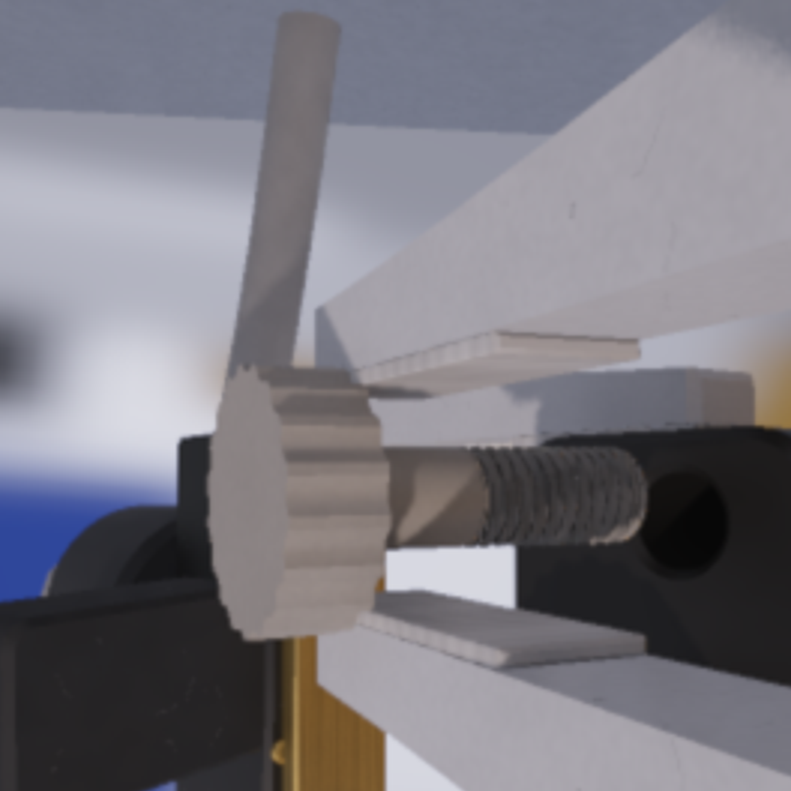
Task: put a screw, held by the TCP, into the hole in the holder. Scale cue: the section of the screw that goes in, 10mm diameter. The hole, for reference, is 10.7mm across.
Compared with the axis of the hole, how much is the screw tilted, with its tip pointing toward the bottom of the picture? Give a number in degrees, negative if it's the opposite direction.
0

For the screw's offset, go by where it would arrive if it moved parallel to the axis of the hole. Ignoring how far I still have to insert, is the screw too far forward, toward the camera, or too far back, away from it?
It's too far back.

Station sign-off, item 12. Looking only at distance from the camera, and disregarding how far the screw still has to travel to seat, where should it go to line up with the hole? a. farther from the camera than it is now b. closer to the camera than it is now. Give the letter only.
b

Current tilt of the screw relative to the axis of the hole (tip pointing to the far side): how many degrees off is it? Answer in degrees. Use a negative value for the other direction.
-15

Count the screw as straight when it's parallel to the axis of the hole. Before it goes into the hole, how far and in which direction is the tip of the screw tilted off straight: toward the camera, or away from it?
15° toward the camera

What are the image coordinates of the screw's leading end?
(617, 494)

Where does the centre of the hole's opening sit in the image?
(675, 521)

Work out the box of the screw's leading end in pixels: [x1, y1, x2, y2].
[588, 448, 648, 541]

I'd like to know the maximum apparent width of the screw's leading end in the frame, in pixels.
93

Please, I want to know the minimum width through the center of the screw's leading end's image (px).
60

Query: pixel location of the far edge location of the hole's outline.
(632, 521)

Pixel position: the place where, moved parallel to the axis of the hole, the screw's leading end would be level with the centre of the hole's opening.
(660, 494)

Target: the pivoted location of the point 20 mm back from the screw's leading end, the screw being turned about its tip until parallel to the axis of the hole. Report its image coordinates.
(480, 494)
